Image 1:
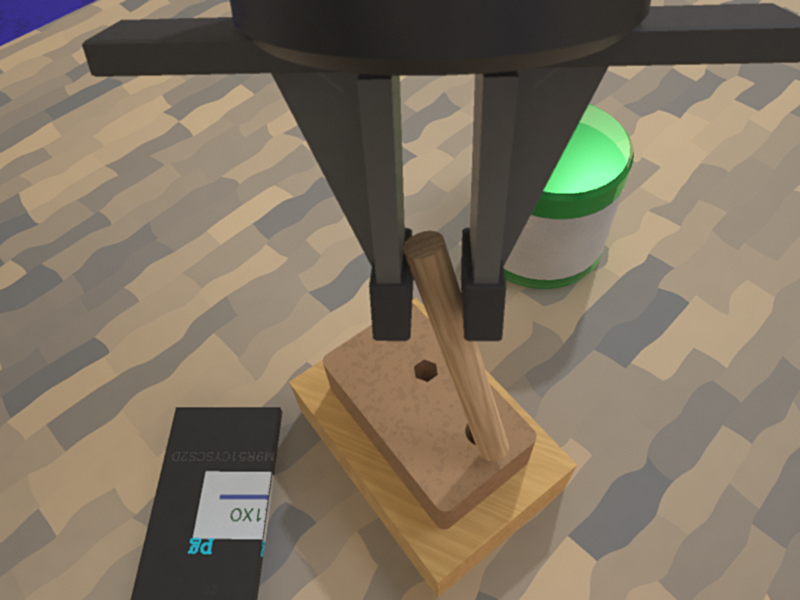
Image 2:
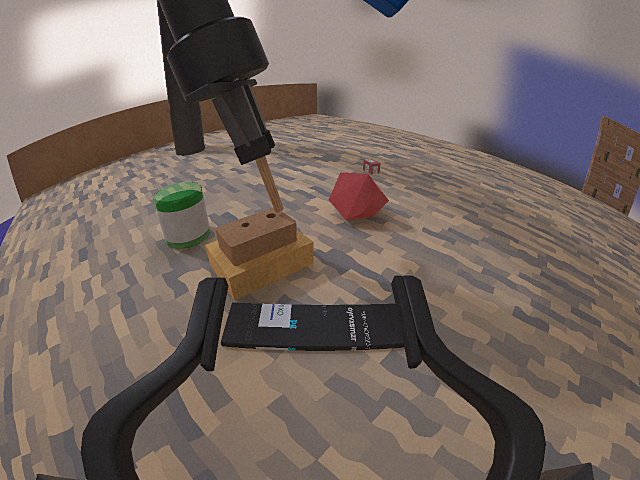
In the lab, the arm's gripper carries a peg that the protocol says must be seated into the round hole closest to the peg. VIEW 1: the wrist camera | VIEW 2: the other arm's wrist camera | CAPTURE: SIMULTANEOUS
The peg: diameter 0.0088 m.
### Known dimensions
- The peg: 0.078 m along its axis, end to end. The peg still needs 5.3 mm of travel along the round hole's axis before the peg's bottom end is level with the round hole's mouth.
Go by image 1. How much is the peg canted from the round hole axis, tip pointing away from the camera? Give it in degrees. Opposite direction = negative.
-8

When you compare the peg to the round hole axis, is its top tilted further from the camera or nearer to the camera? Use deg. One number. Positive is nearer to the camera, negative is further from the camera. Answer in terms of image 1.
-8

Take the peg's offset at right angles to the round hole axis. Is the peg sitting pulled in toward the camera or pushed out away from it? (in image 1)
Pulled in toward the camera, 6 mm.

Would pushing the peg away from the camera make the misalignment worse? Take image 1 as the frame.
No

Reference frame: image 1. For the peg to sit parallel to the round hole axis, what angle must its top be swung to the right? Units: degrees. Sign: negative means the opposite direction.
16

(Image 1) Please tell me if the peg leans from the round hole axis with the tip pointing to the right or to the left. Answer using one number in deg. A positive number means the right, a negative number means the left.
16

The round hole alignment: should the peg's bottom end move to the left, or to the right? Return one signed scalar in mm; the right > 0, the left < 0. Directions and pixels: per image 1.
-5

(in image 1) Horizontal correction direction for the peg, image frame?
left
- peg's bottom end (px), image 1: [493, 447]
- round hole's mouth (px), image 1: [480, 431]
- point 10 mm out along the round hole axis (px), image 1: [482, 418]
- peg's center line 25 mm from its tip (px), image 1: [476, 396]
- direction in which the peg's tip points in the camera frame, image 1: [0.28, 0.69, 0.66]
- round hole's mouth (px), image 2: [271, 215]
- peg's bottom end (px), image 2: [278, 209]
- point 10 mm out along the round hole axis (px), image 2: [270, 206]
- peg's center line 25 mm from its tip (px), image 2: [271, 187]
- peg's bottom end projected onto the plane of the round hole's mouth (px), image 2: [279, 214]
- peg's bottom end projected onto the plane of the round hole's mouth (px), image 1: [492, 454]
